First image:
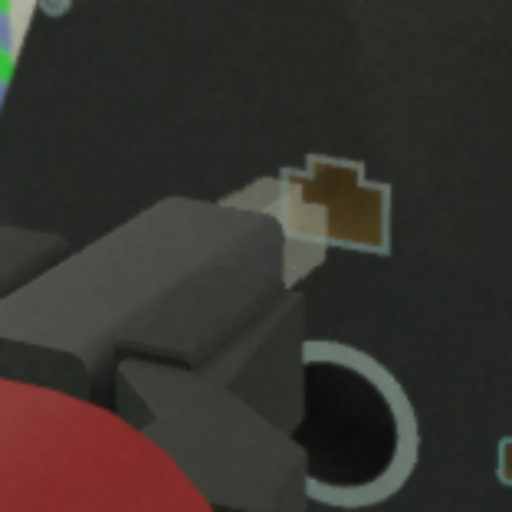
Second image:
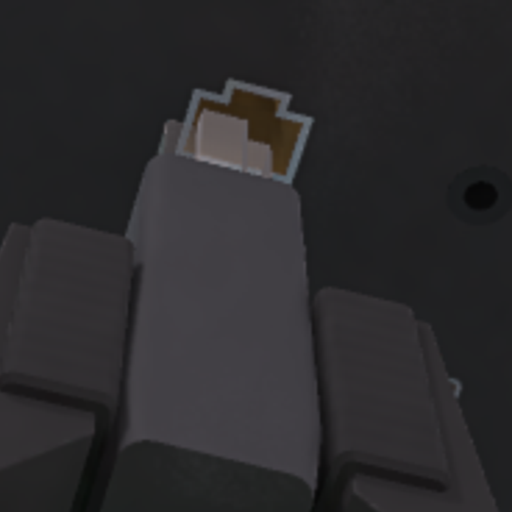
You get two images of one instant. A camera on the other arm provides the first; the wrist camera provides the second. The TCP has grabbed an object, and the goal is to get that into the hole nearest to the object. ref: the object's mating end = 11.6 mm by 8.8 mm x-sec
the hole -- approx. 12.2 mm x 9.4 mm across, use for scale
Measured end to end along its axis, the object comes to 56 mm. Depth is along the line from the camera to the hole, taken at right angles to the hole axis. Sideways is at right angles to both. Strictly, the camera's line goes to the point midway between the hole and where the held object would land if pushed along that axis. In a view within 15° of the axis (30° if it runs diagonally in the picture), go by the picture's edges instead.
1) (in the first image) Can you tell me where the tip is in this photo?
[282, 223]

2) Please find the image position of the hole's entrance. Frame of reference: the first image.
[334, 210]

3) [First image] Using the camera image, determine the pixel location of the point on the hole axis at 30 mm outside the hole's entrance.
[223, 307]

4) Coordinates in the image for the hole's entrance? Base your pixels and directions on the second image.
[243, 137]

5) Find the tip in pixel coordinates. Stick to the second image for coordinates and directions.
[211, 157]

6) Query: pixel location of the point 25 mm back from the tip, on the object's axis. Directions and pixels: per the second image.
[206, 285]

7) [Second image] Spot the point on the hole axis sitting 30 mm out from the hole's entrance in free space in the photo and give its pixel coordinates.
[247, 296]

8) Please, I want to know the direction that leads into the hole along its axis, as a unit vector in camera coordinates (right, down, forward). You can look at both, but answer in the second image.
[0.00, -0.36, 0.93]

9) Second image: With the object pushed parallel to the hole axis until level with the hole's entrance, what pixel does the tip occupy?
[211, 127]

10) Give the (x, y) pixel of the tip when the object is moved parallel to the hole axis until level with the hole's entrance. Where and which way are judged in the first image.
[305, 204]

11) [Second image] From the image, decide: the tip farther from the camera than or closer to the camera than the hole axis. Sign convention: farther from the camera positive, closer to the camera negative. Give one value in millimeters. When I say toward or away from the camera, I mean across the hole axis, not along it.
-1.3

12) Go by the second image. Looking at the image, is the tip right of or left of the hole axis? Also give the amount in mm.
3.6 mm left

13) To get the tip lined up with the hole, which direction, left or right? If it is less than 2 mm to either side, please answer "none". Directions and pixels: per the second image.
right

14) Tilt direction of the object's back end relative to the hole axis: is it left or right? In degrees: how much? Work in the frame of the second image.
0 deg

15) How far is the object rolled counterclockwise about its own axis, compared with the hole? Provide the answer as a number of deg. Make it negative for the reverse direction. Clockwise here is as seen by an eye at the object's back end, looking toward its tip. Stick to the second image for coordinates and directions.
0

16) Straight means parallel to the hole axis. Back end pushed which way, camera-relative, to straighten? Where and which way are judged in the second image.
Away from the camera.

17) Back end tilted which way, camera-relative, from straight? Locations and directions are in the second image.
Toward the camera.

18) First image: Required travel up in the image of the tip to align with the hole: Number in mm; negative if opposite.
-2.9

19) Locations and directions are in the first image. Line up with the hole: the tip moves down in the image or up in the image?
down
